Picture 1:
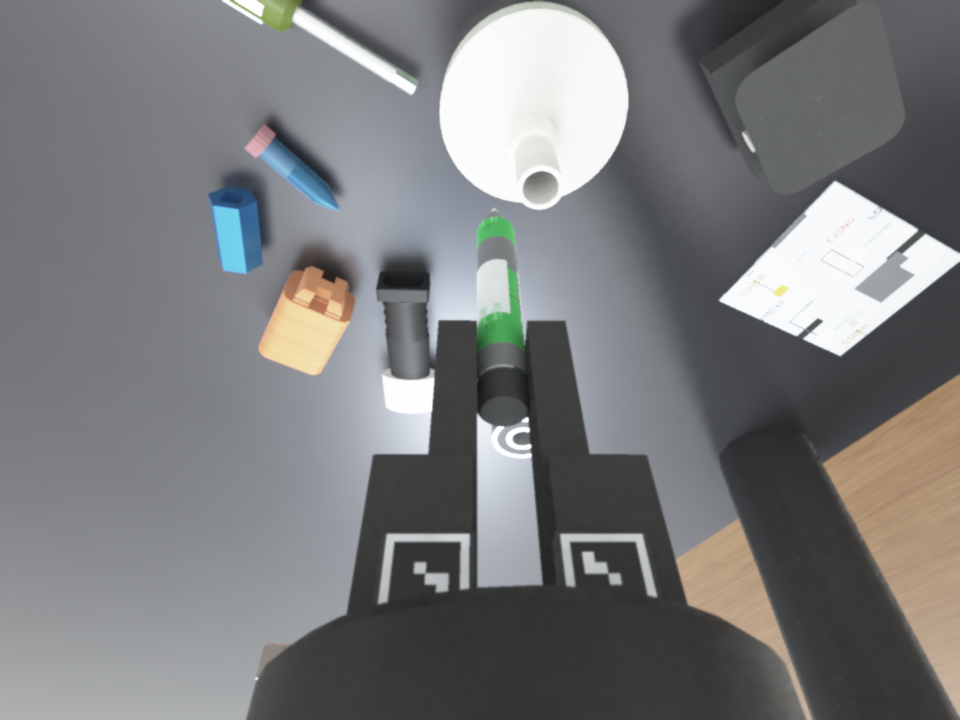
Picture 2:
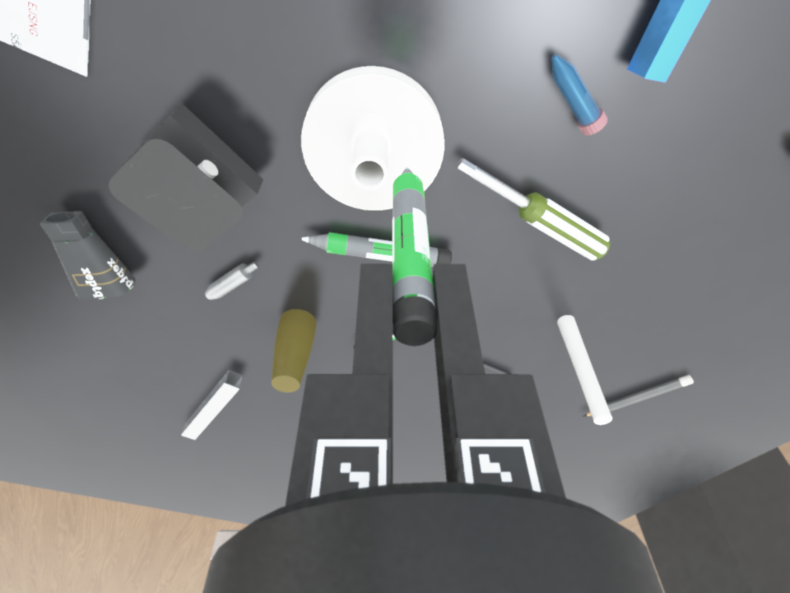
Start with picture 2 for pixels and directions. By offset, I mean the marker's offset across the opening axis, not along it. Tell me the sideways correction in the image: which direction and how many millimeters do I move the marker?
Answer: Left, 17.8 mm
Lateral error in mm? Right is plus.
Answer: 17.8 mm
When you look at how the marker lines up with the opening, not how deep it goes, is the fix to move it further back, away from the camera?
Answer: Yes
